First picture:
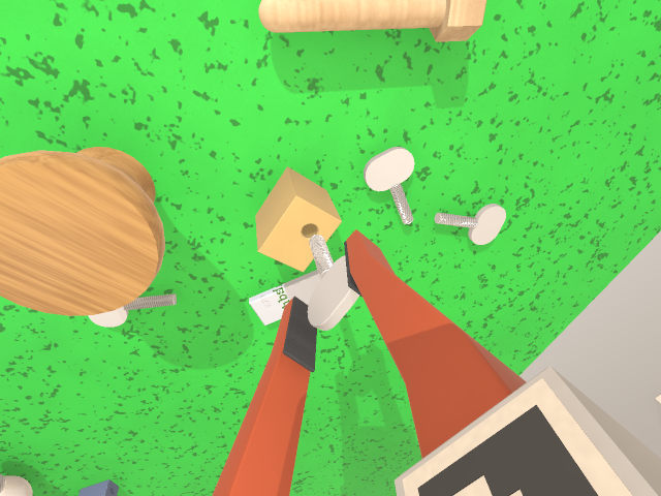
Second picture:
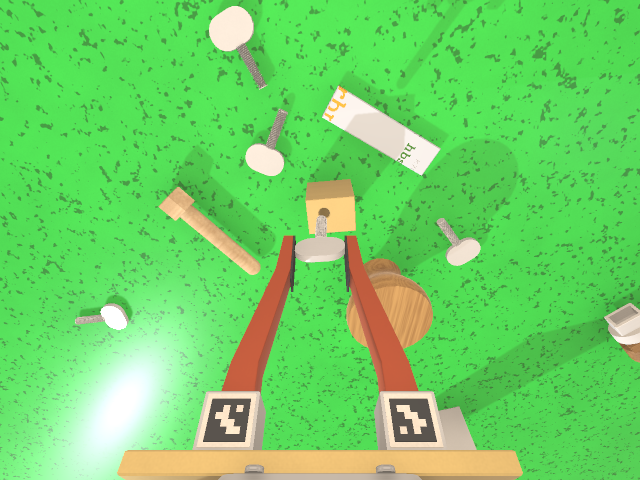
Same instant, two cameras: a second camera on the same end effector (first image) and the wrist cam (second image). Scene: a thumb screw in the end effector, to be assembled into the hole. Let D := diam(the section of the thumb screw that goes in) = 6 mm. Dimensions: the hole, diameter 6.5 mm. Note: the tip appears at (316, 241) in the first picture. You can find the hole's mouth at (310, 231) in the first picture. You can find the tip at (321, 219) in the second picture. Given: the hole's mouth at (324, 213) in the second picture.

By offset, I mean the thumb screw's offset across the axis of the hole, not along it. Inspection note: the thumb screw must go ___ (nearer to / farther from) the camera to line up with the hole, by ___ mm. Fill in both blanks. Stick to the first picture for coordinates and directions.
Farther from, 1 mm

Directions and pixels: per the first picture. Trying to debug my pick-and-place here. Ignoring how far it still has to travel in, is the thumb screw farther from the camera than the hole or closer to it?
Closer

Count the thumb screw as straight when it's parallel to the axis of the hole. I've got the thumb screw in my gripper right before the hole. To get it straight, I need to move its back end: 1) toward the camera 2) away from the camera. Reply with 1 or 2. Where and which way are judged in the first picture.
2

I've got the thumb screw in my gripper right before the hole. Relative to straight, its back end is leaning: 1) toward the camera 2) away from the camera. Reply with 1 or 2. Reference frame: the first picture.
1

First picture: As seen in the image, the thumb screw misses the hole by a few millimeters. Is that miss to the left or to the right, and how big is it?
To the right, 1 mm

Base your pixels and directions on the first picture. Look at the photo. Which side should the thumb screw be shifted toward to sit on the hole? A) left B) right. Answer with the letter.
A
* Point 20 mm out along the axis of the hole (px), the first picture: (319, 259)
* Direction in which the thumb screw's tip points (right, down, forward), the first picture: [-0.20, -0.49, 0.85]
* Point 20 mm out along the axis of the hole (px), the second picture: (324, 228)
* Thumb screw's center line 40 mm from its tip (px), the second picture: (319, 258)
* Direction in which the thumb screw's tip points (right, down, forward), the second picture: [0.03, -0.50, 0.87]
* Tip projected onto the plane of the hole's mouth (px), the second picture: (321, 213)
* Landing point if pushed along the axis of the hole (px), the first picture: (312, 229)
